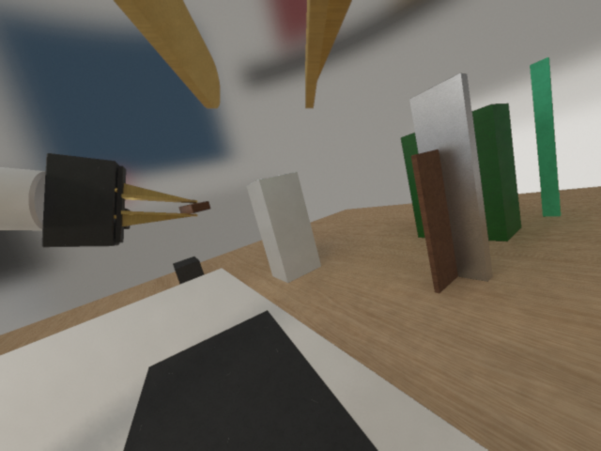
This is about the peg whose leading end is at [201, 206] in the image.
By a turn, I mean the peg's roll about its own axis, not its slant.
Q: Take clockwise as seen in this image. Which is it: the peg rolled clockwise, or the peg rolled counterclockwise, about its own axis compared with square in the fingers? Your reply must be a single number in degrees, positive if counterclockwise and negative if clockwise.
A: 18.5
